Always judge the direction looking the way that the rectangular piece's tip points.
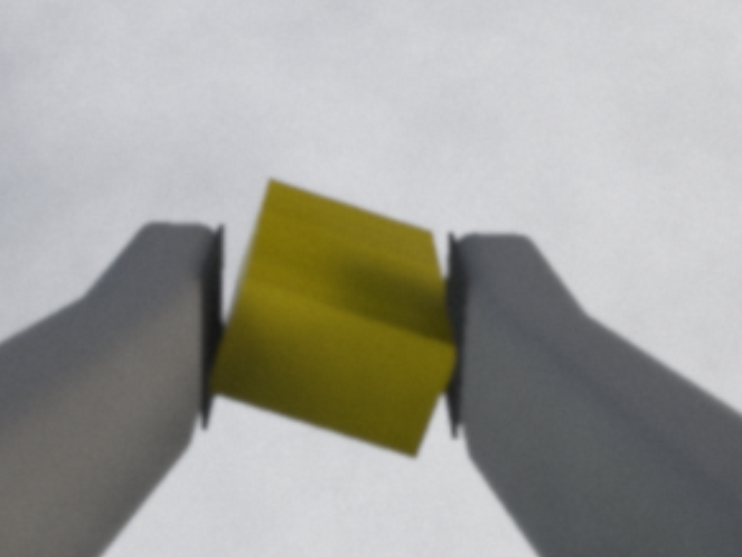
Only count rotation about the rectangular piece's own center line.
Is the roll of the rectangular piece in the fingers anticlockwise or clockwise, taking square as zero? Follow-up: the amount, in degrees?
clockwise, 17°
